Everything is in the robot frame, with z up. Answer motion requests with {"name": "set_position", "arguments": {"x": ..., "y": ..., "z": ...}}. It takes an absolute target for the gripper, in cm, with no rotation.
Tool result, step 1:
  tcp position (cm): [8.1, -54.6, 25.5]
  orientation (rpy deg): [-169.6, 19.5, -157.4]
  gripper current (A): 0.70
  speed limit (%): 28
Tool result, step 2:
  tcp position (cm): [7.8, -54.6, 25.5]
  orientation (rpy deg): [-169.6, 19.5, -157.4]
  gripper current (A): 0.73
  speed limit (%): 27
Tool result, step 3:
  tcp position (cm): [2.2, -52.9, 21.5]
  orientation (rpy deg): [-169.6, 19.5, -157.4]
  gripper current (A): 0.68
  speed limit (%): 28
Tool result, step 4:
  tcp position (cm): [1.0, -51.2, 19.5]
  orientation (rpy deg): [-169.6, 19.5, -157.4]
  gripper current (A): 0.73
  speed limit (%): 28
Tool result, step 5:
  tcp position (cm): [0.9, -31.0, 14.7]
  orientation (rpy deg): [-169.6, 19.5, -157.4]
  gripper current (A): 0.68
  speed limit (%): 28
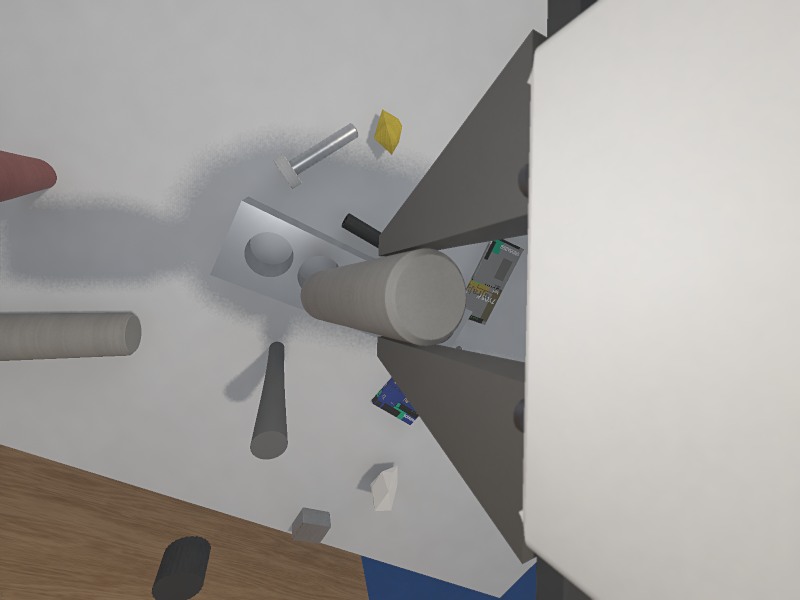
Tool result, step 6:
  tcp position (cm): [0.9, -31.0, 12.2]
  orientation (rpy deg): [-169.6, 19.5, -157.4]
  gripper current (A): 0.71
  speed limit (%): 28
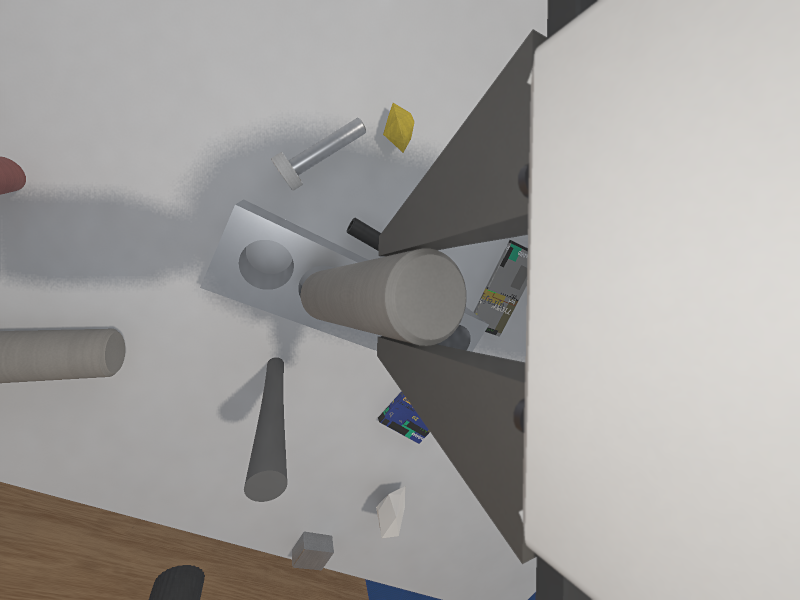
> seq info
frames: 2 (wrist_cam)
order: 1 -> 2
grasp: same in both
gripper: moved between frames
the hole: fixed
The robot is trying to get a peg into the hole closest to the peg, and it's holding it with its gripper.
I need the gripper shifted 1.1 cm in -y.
{"name": "set_position", "arguments": {"x": 0.9, "y": -32.1, "z": 12.2}}
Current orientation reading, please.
[-169.6, 19.5, -157.4]
